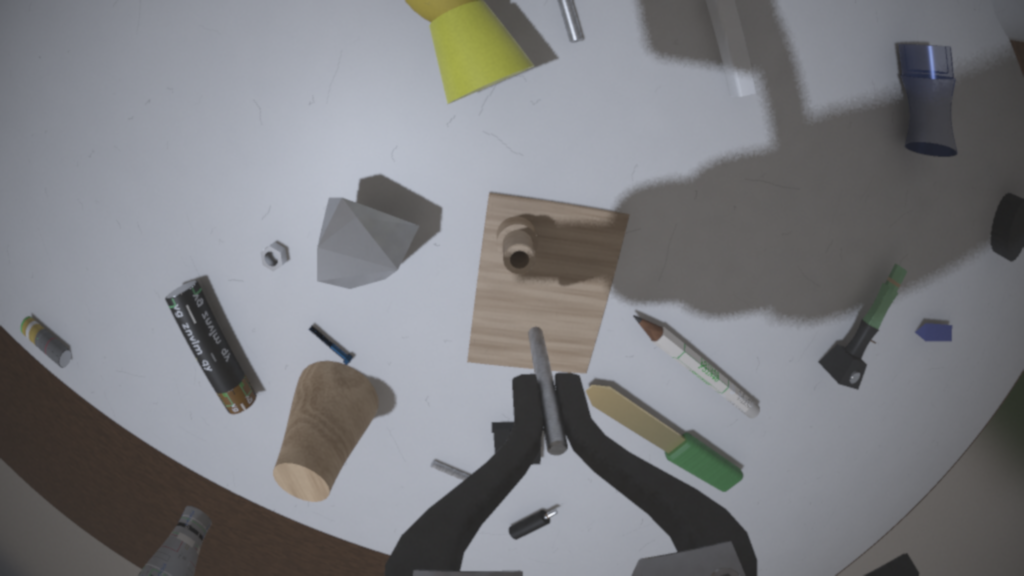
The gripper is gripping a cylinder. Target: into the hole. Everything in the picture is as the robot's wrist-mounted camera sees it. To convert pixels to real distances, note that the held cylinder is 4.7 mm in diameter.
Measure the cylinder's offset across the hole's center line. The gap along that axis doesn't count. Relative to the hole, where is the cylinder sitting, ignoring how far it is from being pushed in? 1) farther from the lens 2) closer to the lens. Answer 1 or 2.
1
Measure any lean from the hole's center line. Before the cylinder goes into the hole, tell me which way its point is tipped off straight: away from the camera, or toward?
Away
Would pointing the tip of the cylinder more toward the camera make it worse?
No
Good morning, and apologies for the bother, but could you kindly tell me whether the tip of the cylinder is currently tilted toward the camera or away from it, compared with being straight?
Away
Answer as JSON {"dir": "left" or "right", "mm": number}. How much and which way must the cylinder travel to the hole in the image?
{"dir": "left", "mm": 1.5}
